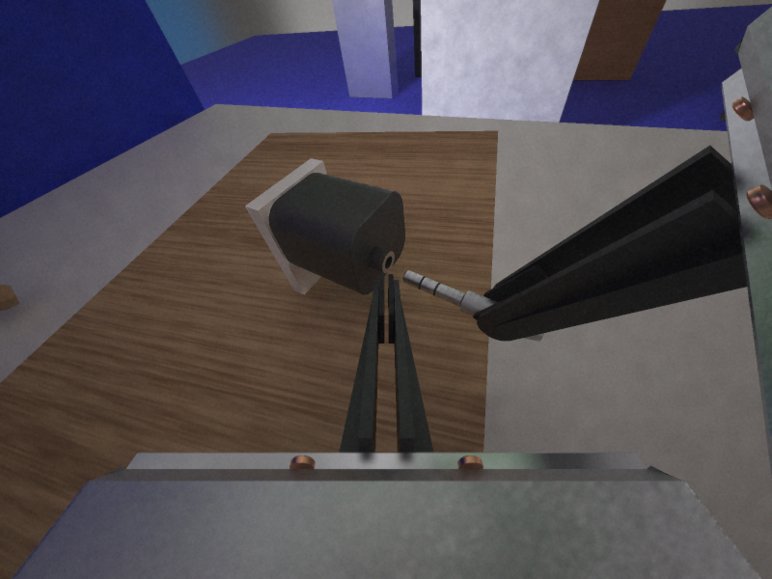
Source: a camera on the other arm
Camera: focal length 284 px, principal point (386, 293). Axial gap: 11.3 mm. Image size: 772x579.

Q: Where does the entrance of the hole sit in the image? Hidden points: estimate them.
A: (388, 262)
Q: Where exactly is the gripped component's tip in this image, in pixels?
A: (405, 275)
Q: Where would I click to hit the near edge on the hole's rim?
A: (385, 261)
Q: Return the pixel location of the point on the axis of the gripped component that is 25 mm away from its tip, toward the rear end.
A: (453, 296)
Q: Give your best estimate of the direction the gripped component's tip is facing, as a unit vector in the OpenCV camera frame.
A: [-0.83, -0.38, 0.41]
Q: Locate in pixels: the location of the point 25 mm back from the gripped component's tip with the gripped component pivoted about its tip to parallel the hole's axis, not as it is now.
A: (454, 294)
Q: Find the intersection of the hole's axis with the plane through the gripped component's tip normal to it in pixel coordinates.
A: (408, 269)
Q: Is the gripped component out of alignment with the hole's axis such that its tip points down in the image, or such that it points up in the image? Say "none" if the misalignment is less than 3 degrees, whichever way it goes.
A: none
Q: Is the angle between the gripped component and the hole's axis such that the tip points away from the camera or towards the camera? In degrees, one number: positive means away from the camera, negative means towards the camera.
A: 1
